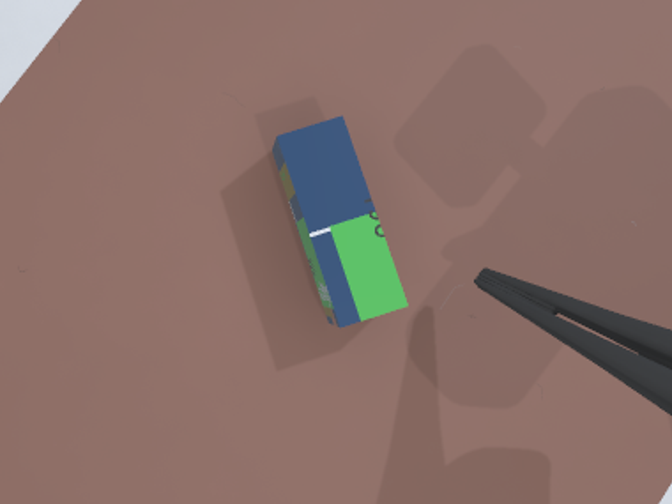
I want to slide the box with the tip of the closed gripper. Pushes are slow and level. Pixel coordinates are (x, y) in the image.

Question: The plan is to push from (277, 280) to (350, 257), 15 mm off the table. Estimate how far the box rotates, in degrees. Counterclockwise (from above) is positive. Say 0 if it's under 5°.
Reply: 32
